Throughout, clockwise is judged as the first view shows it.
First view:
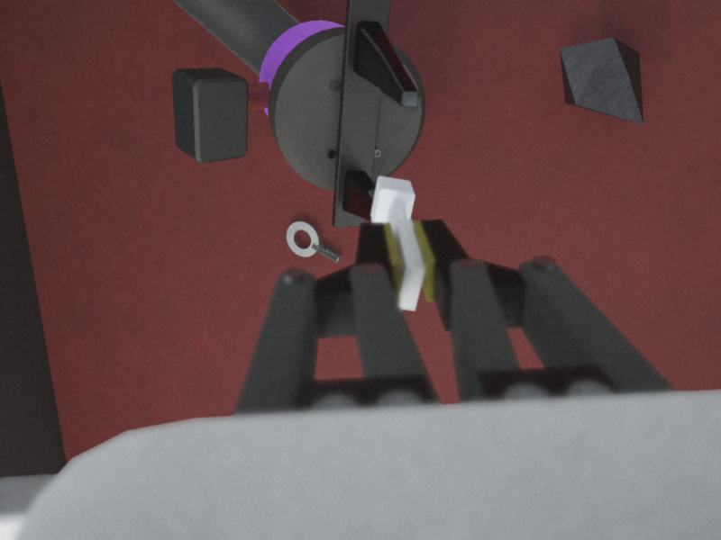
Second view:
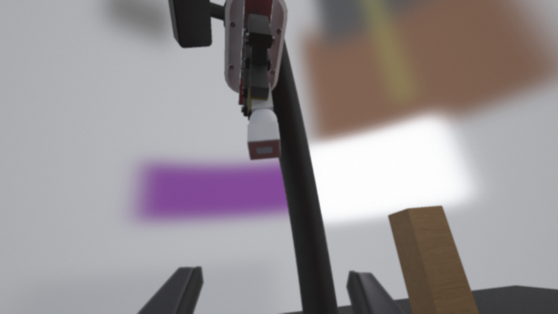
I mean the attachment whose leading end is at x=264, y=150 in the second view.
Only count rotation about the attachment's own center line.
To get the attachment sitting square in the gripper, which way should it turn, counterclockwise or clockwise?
Counterclockwise
